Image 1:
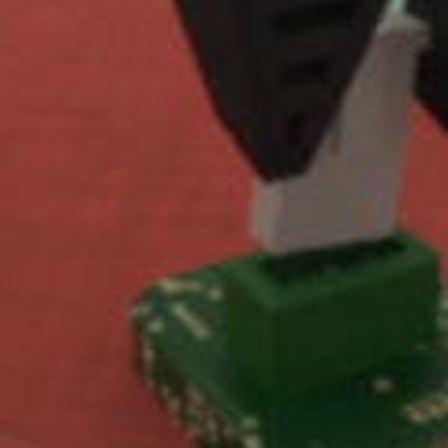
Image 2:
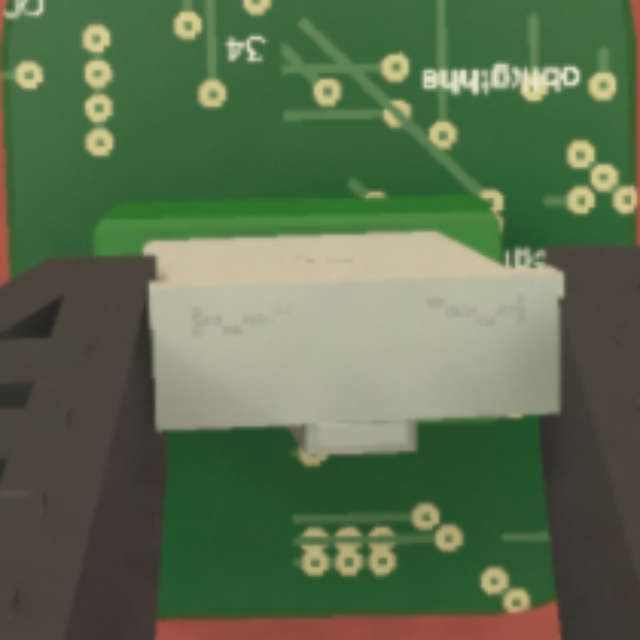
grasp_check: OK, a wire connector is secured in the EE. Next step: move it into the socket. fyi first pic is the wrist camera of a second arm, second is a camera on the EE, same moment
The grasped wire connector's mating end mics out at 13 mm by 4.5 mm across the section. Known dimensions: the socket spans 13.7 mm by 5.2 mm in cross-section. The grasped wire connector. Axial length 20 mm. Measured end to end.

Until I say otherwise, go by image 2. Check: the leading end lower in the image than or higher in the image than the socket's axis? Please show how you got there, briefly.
Leading end at x=294, y=287, socket at x=298, y=322
Gap along the axis ≈ 1.2 mm
Pushed straight in, it lands at x=295, y=284
Its miss has a component of 38.4 px up in the image
Scale that way ≈ 22.71 px/mm
Offset = 38.4 / 22.71 = 1.7 mm
So: Higher

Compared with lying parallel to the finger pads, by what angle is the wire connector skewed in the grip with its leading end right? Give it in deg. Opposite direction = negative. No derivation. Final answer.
-8

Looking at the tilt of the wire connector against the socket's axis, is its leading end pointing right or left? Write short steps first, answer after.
Leading end at x=294, y=287
20 mm back along its center line: x=360, y=351
If it were straight, that would be at x=283, y=357
The difference has a component of 77.2 px right
At about 28.54 px/mm, that's 77.2 / 28.54 = 2.7 mm
Its rear end leans asin(2.7 / 20) = 8° that way, so its leading end points left
So: Left
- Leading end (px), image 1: x=320, y=236
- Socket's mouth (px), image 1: x=332, y=255
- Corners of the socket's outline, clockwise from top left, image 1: x=251, y=262, x=378, y=224, x=412, y=248, x=282, y=289
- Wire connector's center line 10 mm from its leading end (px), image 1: x=333, y=131
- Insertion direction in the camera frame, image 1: [0.03, 0.95, 0.32]
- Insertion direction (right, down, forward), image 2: [0.01, -0.14, 0.99]
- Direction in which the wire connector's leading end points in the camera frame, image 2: [-0.12, -0.13, 0.98]
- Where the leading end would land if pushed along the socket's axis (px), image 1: x=320, y=248
